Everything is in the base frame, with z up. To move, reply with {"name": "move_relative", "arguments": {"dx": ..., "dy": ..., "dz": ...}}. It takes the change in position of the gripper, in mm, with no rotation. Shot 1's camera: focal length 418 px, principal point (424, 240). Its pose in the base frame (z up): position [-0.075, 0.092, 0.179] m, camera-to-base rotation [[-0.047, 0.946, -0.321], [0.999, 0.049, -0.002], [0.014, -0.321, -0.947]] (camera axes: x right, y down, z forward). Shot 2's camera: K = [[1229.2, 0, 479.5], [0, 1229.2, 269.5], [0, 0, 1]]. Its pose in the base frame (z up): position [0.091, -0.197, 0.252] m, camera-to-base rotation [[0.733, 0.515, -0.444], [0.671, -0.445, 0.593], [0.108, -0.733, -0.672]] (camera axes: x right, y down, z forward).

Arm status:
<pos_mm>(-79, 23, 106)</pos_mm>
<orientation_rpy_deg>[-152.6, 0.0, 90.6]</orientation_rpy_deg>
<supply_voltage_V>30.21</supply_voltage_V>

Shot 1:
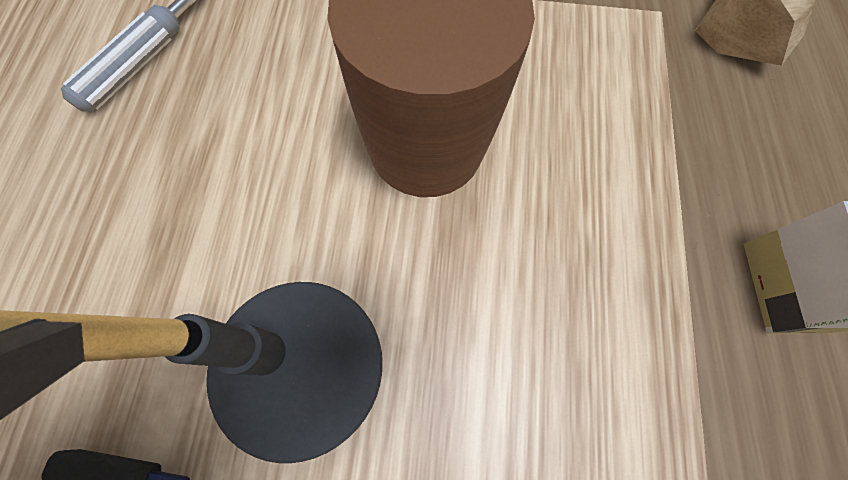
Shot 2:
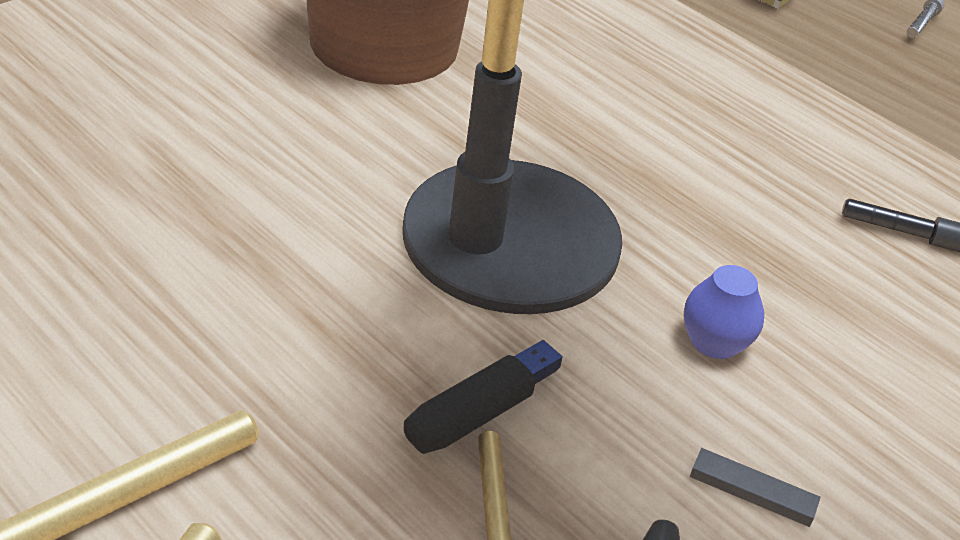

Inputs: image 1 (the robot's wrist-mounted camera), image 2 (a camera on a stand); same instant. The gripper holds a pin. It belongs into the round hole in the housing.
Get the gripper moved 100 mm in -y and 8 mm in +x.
{"name": "move_relative", "arguments": {"dx": 8, "dy": -100, "dz": 0}}
